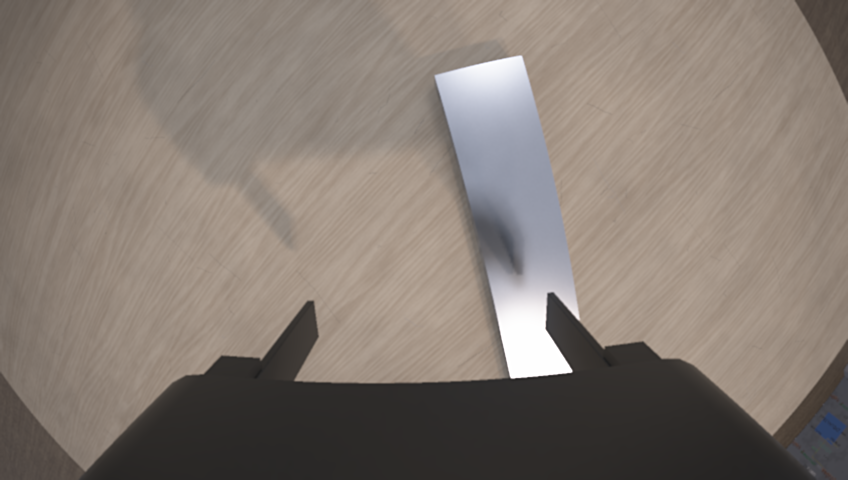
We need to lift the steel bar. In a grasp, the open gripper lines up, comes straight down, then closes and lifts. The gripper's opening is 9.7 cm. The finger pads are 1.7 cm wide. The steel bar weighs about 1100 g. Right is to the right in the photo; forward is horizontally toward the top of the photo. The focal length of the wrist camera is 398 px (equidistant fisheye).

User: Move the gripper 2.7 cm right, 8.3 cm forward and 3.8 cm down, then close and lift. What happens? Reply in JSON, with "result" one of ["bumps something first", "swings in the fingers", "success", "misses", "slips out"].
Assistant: {"result": "swings in the fingers"}

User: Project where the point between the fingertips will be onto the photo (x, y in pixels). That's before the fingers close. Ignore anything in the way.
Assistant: (486, 118)

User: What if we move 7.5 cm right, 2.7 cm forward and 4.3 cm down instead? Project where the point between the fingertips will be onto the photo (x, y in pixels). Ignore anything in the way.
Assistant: (572, 232)

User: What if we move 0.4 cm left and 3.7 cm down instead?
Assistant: (422, 287)
